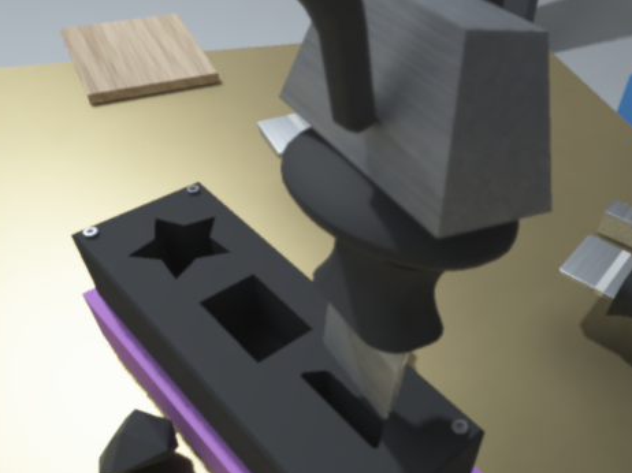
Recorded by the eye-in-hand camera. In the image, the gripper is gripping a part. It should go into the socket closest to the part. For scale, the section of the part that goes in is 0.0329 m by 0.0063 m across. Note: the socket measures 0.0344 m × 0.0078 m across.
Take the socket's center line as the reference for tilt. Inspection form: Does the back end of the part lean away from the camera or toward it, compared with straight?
The back end leans 8.4° away from the camera.
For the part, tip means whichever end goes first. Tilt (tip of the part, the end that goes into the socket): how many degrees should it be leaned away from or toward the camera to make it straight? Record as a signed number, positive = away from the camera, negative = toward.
8.4°
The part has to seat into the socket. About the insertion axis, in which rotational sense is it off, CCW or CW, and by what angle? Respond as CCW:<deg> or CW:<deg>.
CW:9.4
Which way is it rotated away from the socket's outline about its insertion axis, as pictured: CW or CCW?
CW
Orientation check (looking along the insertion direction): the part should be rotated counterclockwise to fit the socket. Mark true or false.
True
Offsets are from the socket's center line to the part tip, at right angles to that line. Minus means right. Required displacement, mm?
5 mm
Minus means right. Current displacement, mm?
-5 mm
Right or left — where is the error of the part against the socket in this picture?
Right
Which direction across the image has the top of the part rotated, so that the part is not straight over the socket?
Right
